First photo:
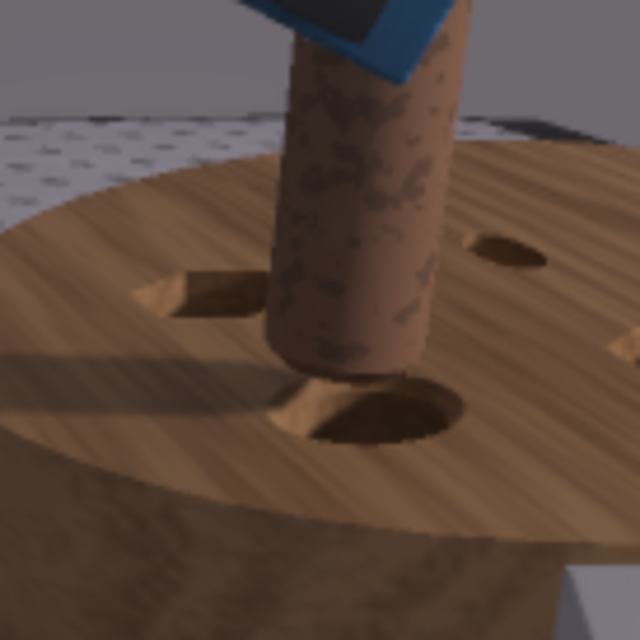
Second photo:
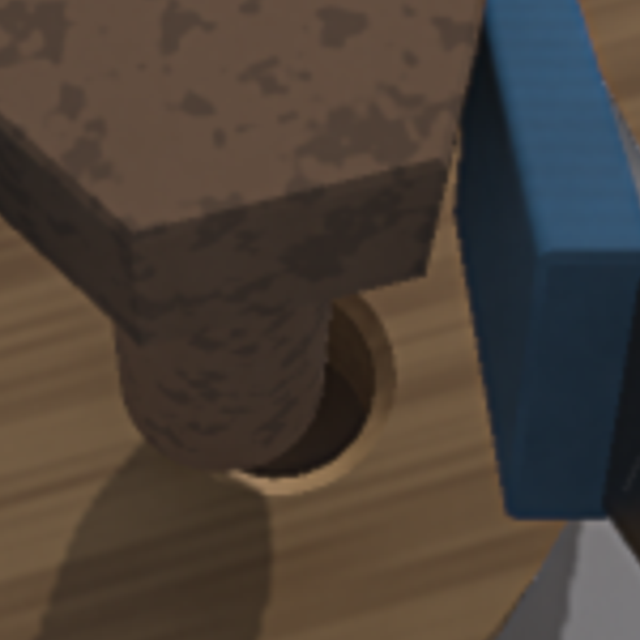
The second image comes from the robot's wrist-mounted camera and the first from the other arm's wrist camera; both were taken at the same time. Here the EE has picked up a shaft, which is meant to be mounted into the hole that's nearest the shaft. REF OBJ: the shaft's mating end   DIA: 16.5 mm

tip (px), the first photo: (341, 360)
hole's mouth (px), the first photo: (365, 406)
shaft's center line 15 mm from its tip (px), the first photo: (358, 221)
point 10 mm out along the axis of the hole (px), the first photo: (365, 312)
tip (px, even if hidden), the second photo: (221, 384)
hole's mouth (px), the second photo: (275, 374)
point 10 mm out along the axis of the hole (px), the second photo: (273, 339)
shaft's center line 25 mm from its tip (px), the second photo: (219, 245)
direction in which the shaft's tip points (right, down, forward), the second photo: [0.01, 0.53, 0.85]
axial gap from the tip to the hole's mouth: 3.5 mm
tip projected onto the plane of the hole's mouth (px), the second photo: (223, 395)
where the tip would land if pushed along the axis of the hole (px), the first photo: (341, 392)

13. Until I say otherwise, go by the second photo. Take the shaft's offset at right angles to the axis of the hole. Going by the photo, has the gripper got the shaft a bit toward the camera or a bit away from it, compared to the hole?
A bit toward the camera, 1.3 mm.

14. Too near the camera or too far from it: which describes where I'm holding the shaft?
Too near the camera.

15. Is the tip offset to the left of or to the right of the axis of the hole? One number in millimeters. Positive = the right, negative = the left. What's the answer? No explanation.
-4.6

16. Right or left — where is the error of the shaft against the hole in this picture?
Left

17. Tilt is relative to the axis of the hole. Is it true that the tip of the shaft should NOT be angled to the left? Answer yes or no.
yes

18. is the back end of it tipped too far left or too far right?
right

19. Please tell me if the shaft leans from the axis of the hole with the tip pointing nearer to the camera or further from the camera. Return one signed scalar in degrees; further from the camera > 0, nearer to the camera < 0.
-6.9

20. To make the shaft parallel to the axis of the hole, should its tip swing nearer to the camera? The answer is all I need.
no
